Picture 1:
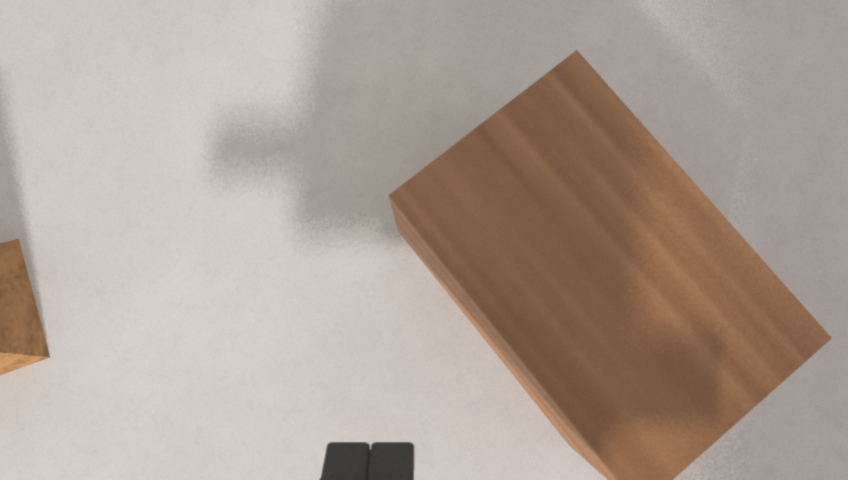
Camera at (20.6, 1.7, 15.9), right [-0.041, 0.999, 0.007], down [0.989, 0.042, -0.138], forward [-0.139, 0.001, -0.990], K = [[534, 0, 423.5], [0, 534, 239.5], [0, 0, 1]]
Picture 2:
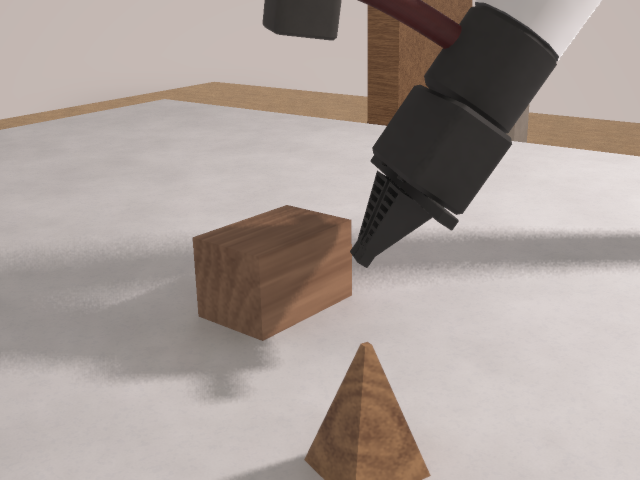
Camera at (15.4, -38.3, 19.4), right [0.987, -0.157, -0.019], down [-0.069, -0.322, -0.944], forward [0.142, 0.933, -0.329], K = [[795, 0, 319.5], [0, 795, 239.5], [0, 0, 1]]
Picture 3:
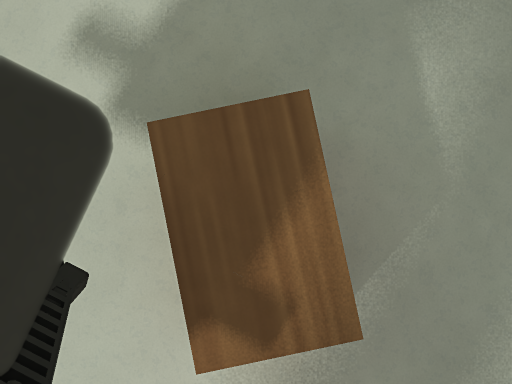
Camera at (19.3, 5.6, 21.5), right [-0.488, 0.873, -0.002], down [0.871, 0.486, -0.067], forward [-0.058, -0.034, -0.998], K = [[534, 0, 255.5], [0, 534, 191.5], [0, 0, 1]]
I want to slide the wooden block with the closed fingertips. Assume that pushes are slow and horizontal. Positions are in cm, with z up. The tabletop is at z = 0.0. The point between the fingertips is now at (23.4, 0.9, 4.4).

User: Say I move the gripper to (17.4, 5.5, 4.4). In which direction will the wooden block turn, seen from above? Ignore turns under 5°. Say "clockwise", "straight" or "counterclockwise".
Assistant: clockwise

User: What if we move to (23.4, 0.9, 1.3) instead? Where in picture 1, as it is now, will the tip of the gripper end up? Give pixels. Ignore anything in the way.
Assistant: (381, 423)

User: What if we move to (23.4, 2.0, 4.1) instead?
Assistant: (427, 451)

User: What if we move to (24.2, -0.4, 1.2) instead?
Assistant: (333, 450)
